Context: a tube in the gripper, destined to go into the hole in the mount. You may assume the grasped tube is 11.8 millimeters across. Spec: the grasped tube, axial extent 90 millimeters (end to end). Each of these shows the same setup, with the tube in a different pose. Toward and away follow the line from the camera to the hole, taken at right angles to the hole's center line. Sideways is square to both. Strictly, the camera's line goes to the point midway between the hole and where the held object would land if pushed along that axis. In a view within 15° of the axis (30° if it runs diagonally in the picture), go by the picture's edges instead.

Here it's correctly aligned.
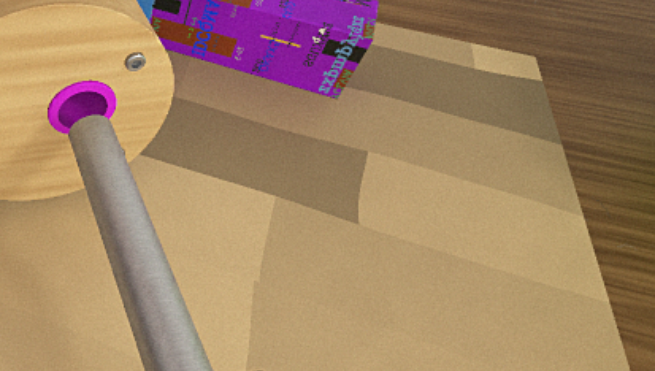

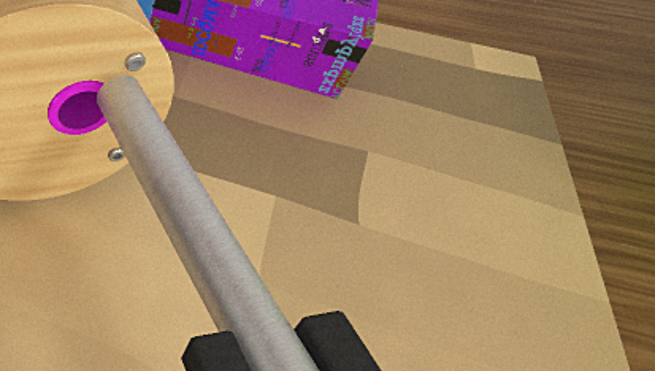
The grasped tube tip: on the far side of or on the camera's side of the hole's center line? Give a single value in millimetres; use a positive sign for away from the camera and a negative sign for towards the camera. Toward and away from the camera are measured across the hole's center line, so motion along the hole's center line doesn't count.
-3.8

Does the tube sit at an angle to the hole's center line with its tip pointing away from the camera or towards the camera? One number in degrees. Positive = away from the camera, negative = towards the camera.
-3

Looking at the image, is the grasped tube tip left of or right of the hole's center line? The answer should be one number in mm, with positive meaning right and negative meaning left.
10.3

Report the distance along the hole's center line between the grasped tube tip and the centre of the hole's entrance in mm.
2.5 mm
